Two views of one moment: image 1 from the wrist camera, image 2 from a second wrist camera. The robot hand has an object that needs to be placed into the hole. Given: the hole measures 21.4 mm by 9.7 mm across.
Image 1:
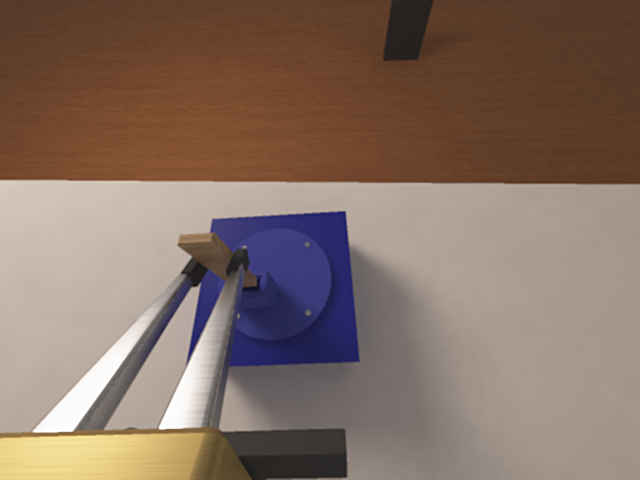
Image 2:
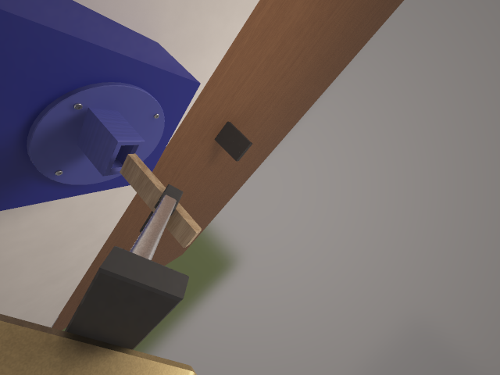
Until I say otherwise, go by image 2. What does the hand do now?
It's lined up and straight, so slide it straight in.
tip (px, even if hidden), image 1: (245, 282)
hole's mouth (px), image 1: (245, 284)
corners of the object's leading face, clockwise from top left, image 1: (235, 280), (256, 279), (255, 285), (234, 286)
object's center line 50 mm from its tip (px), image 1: (216, 257)
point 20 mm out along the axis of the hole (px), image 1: (235, 276)
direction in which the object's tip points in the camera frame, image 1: [0.06, 0.44, 0.90]
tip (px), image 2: (126, 162)
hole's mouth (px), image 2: (124, 158)
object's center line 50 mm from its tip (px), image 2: (169, 212)
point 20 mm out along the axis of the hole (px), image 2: (140, 177)
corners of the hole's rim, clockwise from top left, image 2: (122, 147), (135, 147), (125, 168), (113, 170)
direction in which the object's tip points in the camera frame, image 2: [-0.69, -0.70, 0.18]
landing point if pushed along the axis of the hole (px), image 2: (124, 159)
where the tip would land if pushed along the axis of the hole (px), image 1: (246, 283)

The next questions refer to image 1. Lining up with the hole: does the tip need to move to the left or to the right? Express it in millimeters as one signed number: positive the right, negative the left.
-0.9
